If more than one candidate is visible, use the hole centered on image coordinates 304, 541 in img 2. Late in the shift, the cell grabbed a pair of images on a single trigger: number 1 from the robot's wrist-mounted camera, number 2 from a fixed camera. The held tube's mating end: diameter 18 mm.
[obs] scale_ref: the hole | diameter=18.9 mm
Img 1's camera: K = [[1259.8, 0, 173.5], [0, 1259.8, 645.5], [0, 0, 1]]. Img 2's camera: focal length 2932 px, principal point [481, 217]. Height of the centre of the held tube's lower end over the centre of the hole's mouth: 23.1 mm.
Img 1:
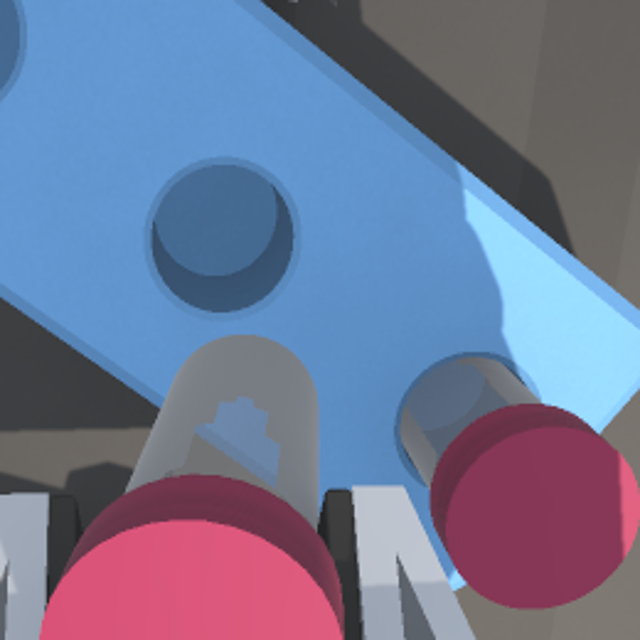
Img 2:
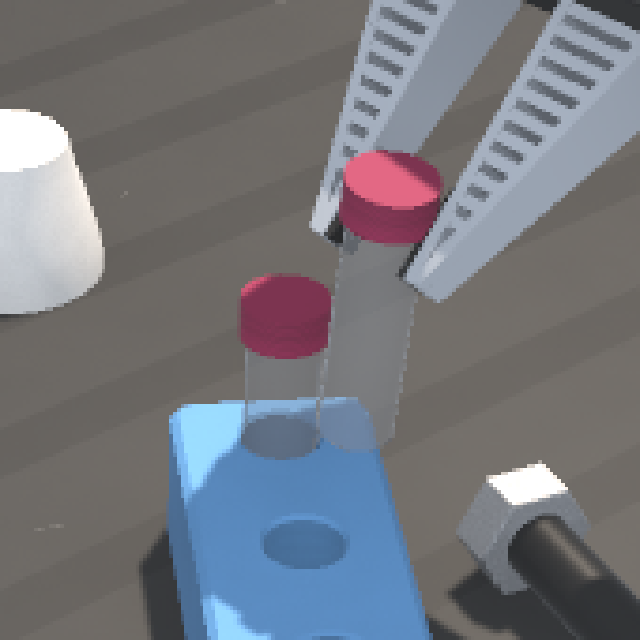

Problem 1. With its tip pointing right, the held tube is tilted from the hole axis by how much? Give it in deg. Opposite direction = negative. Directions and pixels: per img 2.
-4
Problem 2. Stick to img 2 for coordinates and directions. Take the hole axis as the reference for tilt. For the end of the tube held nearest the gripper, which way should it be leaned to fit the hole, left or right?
left
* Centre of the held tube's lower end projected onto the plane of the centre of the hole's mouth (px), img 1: [234, 364]
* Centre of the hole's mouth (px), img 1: [222, 241]
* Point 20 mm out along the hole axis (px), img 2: [308, 470]
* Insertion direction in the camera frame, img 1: [0.00, -0.43, 0.90]
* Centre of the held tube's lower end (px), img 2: [354, 429]
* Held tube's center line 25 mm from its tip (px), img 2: [367, 343]
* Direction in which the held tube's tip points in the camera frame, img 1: [0.10, -0.43, 0.90]
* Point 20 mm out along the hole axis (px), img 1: [228, 265]
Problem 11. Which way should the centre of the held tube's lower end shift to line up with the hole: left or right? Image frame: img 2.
Left
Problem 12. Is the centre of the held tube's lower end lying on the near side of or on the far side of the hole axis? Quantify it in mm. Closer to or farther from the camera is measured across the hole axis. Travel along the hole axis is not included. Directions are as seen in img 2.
Far side, 12.9 mm
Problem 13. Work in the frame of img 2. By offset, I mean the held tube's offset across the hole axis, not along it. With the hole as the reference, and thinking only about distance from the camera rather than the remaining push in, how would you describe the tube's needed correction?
Closer to the camera
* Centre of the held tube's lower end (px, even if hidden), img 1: [243, 407]
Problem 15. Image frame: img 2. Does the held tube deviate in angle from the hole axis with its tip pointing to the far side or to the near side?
Far side
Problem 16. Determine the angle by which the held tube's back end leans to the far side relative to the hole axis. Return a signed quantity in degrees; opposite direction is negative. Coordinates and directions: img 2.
-4
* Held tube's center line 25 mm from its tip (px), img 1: [230, 470]
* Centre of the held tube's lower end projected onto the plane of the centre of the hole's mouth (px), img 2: [349, 510]
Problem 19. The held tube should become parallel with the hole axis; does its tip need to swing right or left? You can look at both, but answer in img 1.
Left
